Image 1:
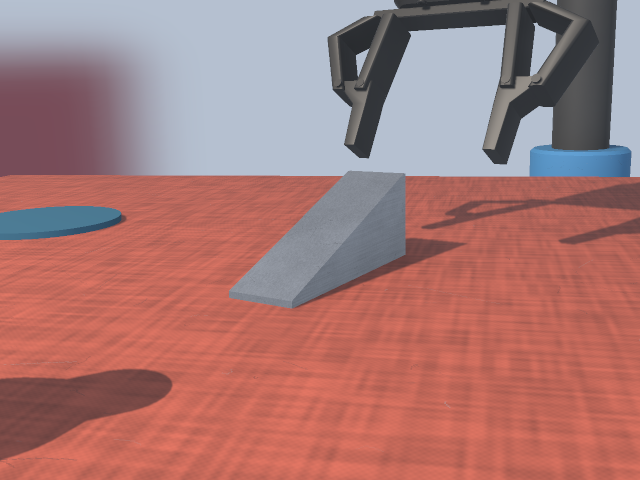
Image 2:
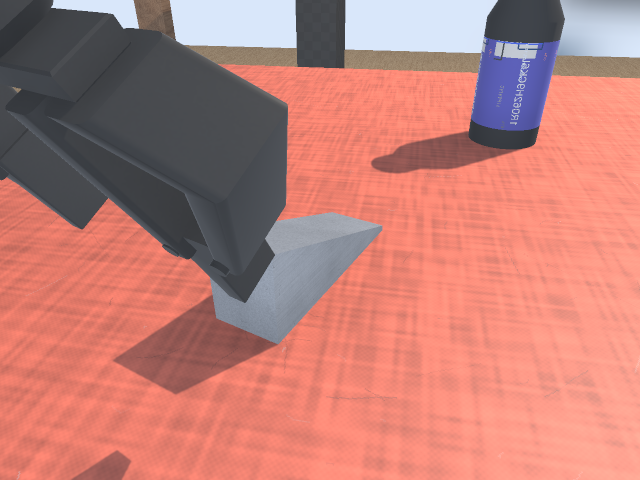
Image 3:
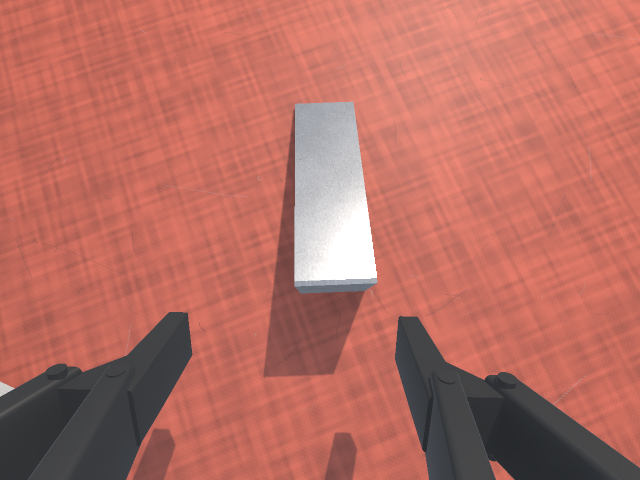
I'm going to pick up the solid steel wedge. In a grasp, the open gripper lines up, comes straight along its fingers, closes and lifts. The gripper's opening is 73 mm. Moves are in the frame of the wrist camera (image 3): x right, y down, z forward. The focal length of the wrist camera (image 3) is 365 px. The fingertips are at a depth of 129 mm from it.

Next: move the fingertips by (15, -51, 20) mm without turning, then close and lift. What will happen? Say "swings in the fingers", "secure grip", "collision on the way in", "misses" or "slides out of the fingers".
misses
